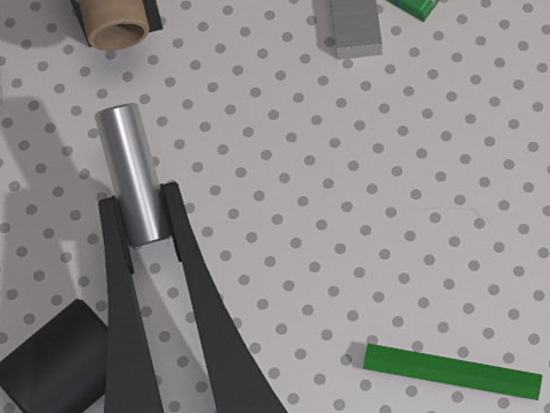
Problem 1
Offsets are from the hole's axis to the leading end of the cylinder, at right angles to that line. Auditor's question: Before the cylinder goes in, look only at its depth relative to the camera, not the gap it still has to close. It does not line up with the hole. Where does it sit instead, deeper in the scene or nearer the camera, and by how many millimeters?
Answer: Nearer the camera, 3.2 mm

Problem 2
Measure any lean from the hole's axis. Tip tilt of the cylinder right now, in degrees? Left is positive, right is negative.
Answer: +2°

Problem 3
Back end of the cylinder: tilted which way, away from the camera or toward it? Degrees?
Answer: Away from the camera, 20°

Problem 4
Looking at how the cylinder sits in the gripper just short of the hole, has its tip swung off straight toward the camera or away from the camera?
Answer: Its tip has swung 20° toward the camera.

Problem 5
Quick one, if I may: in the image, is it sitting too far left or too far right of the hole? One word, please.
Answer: left

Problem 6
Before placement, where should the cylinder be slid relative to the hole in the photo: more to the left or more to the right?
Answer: It should be slid more to the right.

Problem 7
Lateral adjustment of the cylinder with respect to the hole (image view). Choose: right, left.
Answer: Right
